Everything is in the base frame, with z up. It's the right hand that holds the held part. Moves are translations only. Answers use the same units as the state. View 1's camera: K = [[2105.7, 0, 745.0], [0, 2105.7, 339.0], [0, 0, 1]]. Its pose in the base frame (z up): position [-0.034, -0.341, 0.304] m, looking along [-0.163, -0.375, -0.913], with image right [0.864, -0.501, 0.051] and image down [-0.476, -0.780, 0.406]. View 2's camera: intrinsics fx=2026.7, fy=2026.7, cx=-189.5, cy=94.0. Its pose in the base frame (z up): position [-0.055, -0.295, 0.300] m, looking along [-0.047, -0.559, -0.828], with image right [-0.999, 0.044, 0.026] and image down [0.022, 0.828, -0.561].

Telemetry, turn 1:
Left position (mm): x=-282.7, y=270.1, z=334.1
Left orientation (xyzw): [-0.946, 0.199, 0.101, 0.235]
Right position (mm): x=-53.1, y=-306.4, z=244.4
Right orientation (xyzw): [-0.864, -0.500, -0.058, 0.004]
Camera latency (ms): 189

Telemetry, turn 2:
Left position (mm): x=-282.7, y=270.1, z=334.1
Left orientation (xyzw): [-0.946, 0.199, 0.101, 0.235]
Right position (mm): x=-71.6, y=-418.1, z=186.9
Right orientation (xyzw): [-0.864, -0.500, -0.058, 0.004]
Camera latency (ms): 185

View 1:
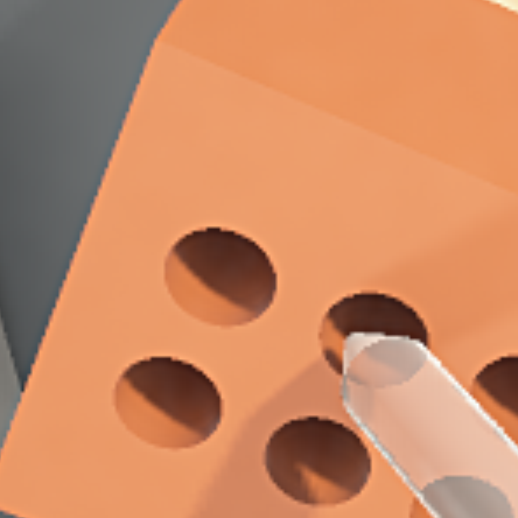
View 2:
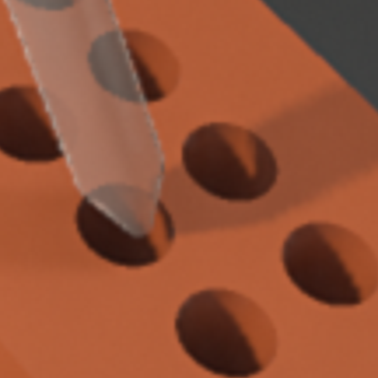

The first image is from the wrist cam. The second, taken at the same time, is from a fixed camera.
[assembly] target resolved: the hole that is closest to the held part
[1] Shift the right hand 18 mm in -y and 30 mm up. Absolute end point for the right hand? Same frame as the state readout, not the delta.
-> x=-71.6, y=-436.1, z=216.9
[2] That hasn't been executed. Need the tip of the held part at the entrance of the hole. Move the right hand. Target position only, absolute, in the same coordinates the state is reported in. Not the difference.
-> x=-70.2, y=-418.9, z=186.3
